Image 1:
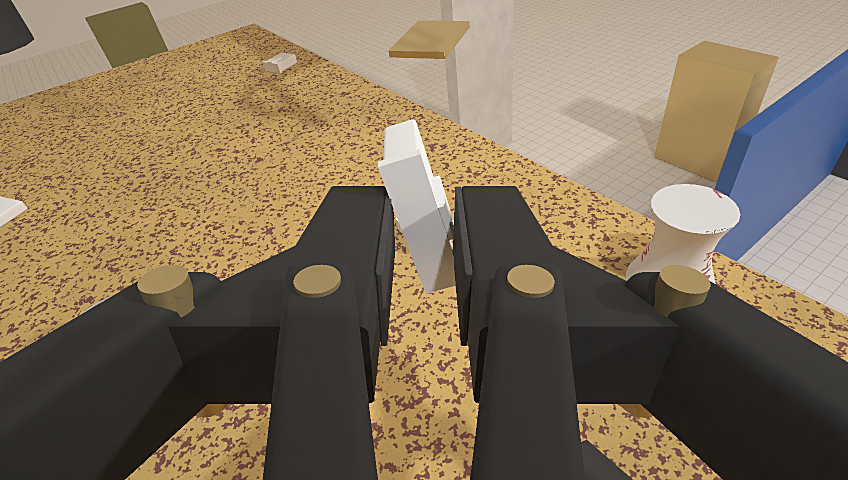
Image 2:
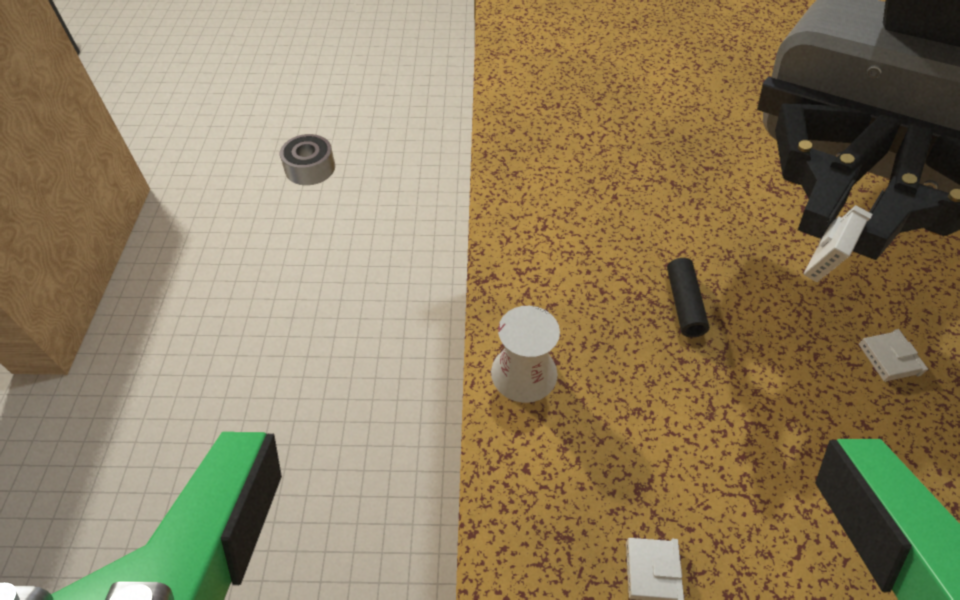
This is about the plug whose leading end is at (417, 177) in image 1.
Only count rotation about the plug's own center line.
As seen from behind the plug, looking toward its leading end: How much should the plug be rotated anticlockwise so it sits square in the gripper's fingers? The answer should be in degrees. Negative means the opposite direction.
-17

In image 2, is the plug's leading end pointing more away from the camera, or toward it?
toward

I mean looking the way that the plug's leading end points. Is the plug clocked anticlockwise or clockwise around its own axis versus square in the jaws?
anticlockwise

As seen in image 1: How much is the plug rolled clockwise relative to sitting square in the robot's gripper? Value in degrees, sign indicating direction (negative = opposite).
-17

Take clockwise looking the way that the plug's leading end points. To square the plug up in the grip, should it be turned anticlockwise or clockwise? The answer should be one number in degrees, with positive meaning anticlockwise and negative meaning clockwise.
-17
